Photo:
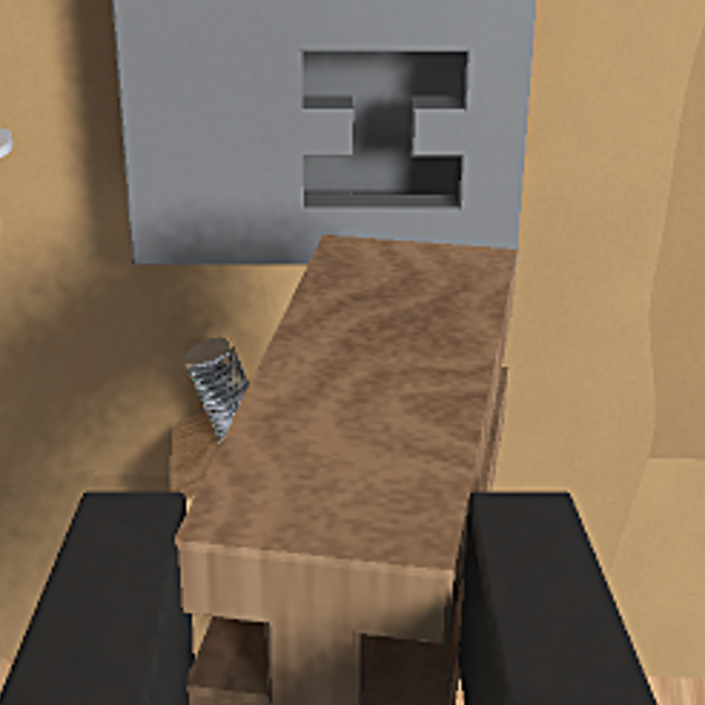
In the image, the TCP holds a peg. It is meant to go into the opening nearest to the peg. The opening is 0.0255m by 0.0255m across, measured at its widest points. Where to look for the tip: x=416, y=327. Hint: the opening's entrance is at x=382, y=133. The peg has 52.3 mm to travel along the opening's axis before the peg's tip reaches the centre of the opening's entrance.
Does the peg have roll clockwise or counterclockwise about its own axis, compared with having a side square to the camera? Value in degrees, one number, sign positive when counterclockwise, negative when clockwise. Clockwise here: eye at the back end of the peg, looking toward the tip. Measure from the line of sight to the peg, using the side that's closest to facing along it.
13
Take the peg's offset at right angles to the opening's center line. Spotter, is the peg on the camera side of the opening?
No
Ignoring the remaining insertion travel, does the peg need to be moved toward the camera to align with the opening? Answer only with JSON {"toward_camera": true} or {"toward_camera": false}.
{"toward_camera": true}
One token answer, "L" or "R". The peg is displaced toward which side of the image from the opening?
R
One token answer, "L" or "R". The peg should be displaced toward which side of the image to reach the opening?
L
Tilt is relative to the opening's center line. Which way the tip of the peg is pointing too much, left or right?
It points too much to the right.
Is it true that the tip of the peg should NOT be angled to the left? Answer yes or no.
no
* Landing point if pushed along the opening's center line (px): x=400, y=184
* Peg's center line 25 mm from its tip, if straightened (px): x=427, y=422
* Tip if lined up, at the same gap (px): x=395, y=267
